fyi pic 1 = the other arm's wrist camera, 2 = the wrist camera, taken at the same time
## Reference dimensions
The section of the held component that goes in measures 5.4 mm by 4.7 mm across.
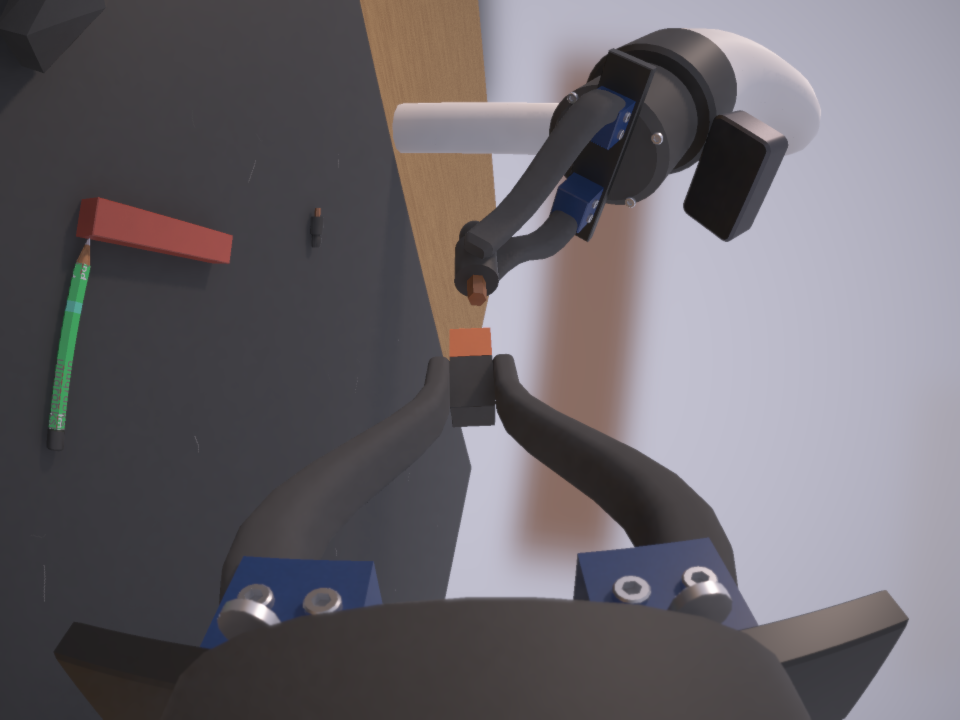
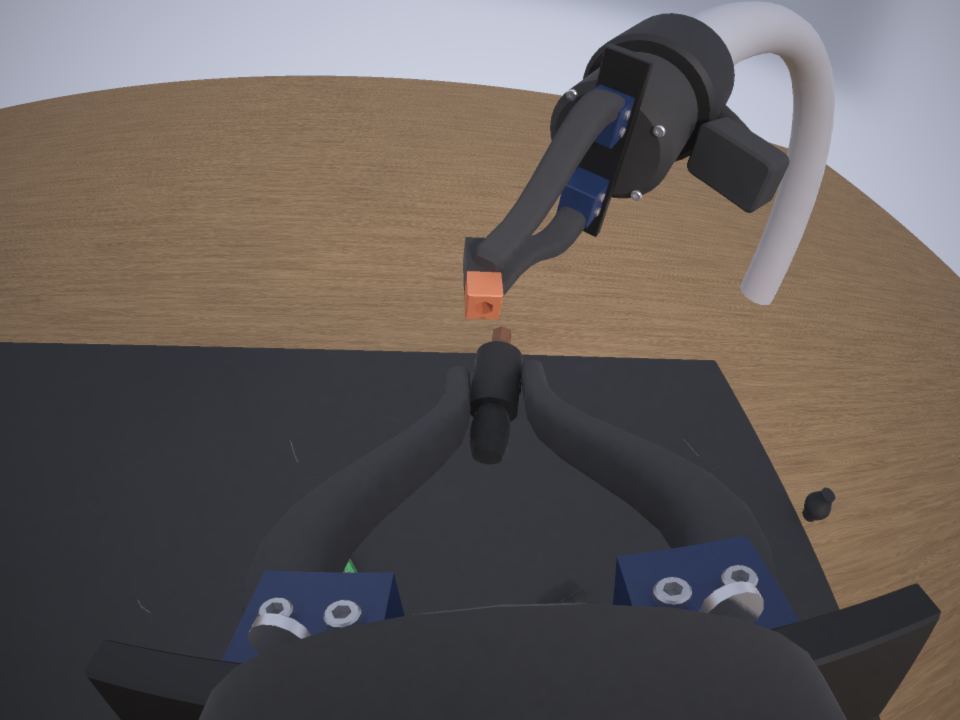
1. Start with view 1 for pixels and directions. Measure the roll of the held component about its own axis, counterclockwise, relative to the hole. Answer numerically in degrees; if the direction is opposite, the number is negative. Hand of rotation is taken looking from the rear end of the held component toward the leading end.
+9.3
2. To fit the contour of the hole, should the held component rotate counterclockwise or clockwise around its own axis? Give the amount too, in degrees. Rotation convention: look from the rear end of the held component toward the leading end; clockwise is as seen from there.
9.3° clockwise
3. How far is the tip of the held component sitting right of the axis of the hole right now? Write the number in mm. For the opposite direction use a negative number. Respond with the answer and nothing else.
+2.3
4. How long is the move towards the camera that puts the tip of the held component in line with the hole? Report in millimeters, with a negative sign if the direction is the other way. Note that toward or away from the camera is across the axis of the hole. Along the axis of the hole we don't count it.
-4.3
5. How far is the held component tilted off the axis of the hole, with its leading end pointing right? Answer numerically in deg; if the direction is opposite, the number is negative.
-0.7
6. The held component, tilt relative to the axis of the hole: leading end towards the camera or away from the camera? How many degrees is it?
9.5° towards
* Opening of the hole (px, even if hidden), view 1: (470, 338)
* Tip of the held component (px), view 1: (477, 299)
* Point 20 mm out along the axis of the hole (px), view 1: (468, 284)
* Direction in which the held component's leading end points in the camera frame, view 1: [0.02, 0.71, -0.71]
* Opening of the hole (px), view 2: (483, 308)
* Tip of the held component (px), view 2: (502, 332)
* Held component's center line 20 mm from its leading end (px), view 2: (494, 394)
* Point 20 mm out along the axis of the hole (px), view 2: (487, 366)
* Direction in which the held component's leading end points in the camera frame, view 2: [0.12, -0.80, 0.59]
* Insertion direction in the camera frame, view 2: [-0.05, -0.82, 0.57]
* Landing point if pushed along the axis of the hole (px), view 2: (499, 303)
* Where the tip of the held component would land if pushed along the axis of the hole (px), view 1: (478, 328)
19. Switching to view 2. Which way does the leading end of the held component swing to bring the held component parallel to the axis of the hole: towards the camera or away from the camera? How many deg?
2.2° towards
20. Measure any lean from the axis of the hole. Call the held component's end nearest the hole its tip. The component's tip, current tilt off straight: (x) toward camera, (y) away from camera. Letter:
y
